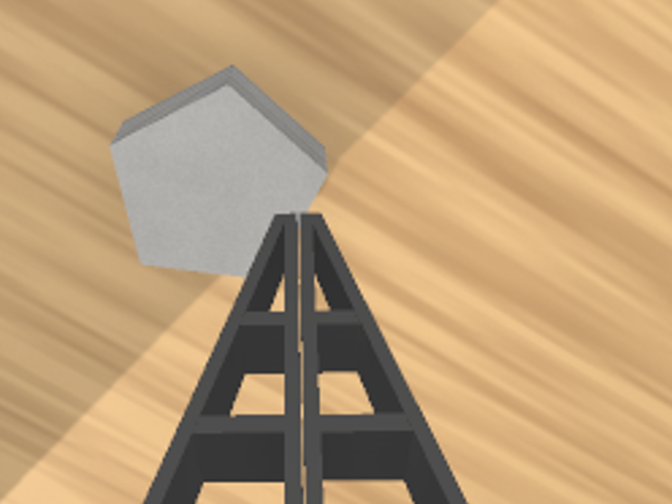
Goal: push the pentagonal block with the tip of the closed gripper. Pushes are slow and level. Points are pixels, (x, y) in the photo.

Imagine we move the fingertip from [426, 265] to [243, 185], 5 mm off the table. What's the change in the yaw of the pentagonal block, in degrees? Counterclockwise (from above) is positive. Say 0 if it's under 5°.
0
